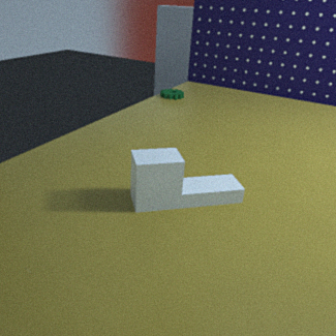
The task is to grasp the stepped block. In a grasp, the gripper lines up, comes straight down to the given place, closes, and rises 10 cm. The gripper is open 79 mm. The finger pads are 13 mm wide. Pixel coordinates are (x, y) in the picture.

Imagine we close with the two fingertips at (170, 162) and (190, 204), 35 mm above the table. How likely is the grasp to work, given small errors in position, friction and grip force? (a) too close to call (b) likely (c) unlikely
b
